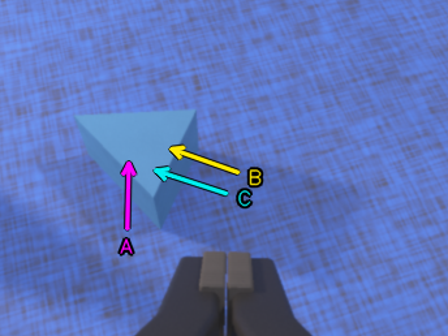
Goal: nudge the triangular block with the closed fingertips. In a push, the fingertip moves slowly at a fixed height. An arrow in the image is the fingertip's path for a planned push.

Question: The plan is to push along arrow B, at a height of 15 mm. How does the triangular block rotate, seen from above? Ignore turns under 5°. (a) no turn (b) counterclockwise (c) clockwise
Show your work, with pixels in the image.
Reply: The push goes from [237, 172] to [171, 149].
In the image, it goes mostly left.
The center of mass is at [145, 158]. Projected to the push's height, it's at [146, 165].
The push's line passes above the center of mass.
Pushing left, above the center of mass, turns it counterclockwise.
Answer: b
